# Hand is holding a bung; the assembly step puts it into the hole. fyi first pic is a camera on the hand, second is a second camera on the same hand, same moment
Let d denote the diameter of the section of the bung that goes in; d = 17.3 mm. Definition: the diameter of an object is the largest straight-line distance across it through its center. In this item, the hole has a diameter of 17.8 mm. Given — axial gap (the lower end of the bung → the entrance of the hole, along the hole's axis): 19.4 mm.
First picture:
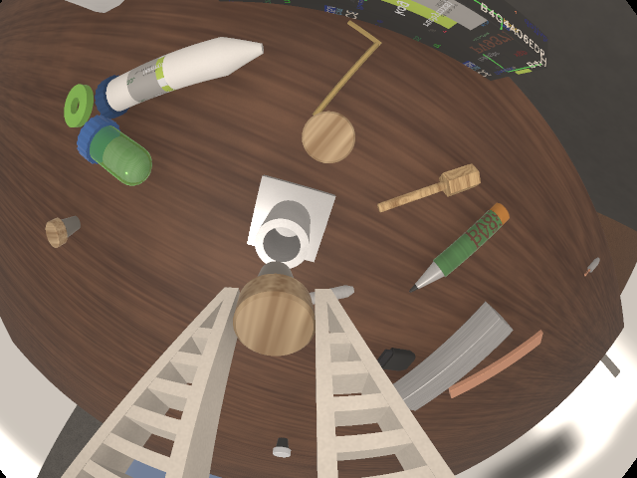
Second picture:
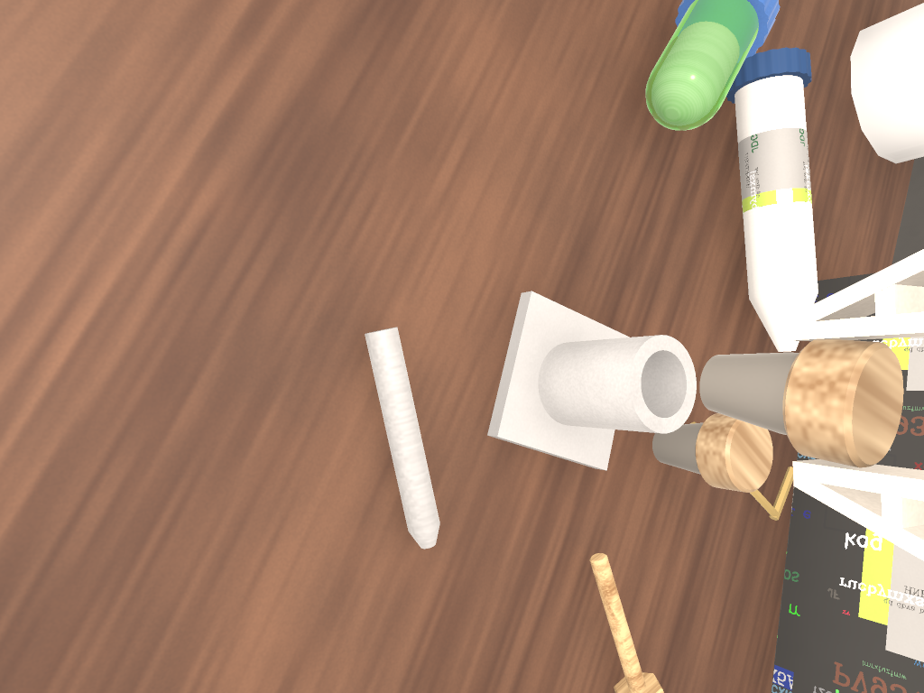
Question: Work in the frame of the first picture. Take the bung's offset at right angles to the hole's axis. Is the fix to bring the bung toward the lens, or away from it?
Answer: Toward the lens, 5 mm.

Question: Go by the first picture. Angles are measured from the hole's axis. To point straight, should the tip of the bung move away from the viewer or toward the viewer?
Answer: toward

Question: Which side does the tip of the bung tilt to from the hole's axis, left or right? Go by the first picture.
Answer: Left

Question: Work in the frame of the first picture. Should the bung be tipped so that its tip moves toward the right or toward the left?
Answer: Its tip should move toward the right.
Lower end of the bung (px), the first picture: (275,275)
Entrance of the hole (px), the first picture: (281,245)
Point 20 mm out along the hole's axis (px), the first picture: (275,265)
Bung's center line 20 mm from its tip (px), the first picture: (275,302)
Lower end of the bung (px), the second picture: (716,382)
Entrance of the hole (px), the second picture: (664,384)
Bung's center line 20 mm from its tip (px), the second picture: (804,395)
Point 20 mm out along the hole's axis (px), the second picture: (732,384)
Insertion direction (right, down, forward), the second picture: [-0.53, 0.05, 0.85]
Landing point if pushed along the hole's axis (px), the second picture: (650,382)
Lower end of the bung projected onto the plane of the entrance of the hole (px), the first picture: (281,255)
